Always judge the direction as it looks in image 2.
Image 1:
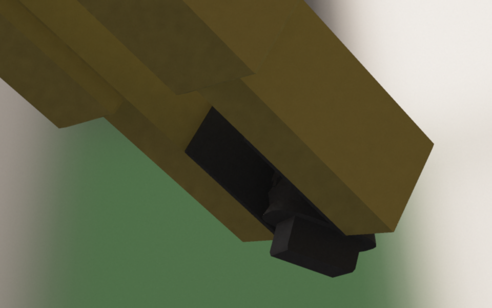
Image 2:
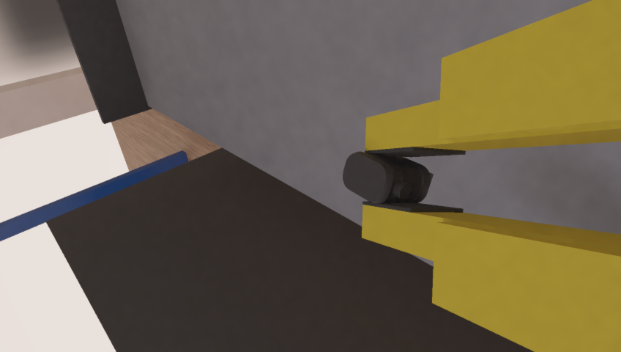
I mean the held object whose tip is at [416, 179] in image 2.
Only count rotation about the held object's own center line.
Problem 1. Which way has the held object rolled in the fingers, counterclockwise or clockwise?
clockwise
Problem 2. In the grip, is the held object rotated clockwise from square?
yes
